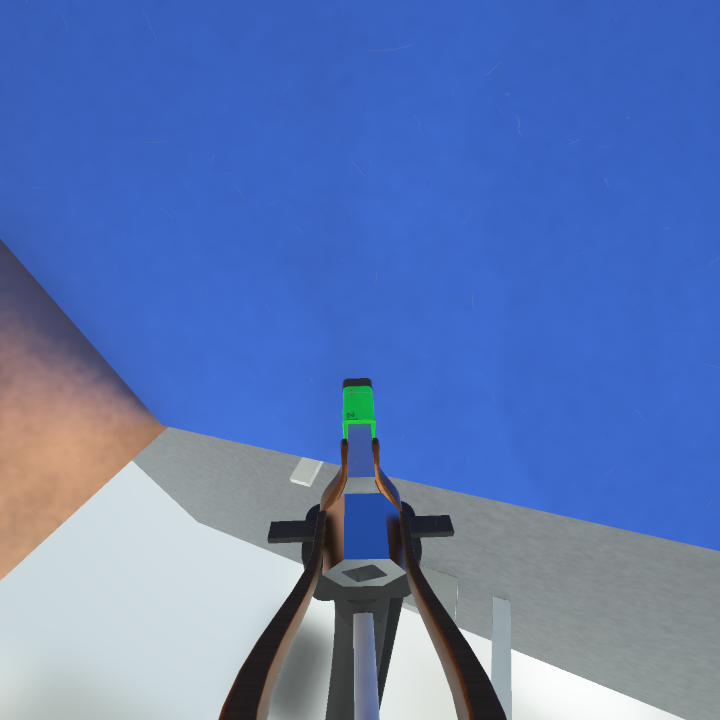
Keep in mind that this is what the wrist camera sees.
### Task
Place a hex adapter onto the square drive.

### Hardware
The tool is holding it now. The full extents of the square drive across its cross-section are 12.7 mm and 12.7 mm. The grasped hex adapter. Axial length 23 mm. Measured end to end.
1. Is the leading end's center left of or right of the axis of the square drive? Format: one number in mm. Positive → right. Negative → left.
0

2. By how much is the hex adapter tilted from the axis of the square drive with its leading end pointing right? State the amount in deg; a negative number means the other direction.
0.0

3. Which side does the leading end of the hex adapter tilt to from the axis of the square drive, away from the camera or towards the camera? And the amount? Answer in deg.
away, 1.9°

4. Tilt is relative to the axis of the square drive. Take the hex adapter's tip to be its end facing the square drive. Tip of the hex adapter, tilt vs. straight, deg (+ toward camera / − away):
-1.9°

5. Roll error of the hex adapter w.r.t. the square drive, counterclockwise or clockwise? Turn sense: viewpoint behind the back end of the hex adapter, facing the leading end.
counterclockwise
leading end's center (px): (362, 509)
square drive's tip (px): (361, 484)
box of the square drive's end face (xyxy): [347, 476, 375, 491]
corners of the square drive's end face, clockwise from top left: (347, 477), (375, 476), (374, 490), (348, 491)
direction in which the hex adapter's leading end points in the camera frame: [-0.03, -0.61, 0.80]
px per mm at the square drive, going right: 2.2
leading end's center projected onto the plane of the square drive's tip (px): (361, 482)
